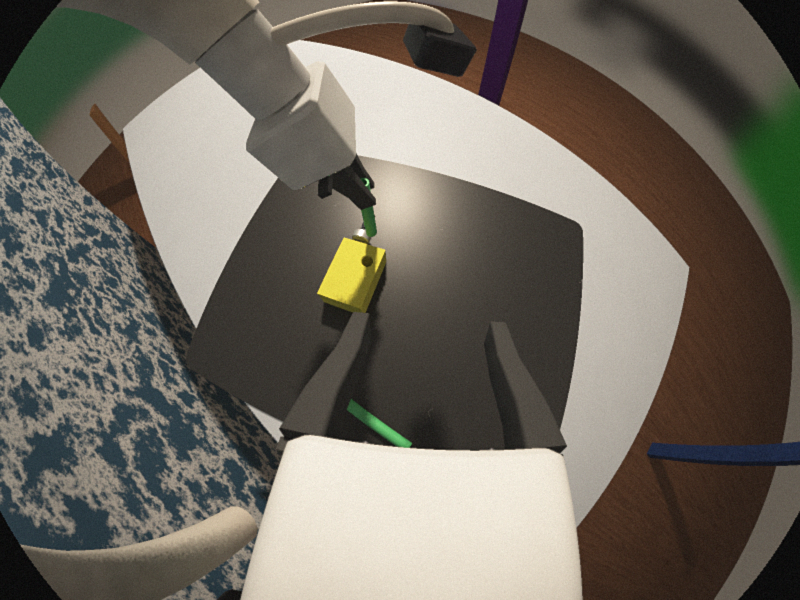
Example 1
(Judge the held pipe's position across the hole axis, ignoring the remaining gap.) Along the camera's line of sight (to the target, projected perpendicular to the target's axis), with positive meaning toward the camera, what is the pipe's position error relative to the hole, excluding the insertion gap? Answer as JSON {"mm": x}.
{"mm": -30}

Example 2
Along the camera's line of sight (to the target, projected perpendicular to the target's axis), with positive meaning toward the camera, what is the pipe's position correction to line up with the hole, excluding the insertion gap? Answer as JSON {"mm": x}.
{"mm": 30}

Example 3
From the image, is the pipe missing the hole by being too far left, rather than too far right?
No

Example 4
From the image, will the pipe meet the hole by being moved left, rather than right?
Yes

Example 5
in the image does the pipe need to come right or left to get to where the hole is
left
